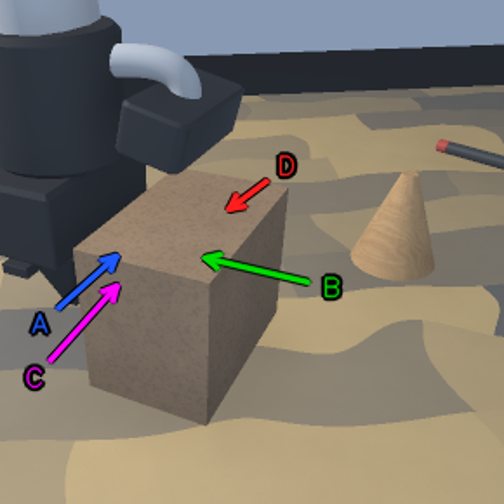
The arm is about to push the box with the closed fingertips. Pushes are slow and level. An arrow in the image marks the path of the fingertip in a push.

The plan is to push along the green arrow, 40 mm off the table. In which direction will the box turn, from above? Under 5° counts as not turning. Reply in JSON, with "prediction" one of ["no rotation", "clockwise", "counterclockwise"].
{"prediction": "counterclockwise"}
